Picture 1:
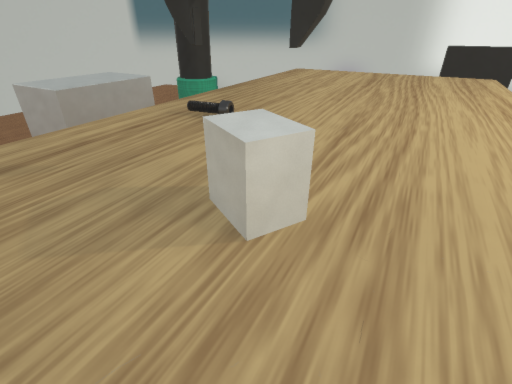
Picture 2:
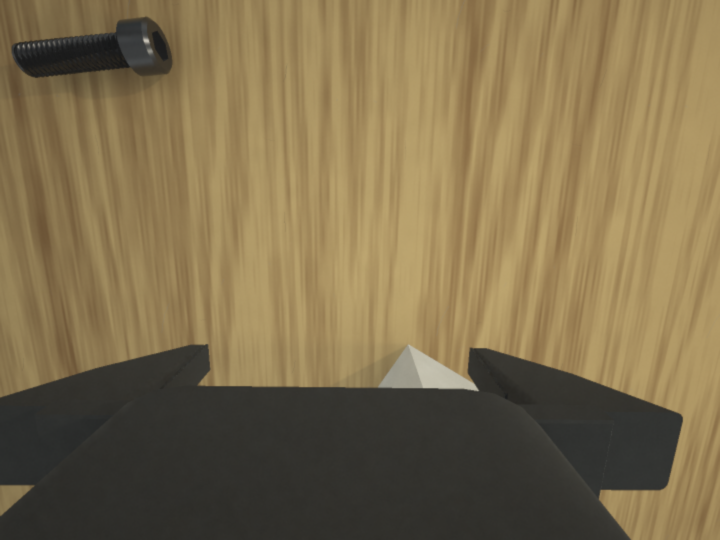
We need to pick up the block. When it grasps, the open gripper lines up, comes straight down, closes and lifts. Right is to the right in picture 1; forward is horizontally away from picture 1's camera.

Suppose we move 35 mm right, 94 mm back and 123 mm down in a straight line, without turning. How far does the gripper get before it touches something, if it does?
About 105 mm
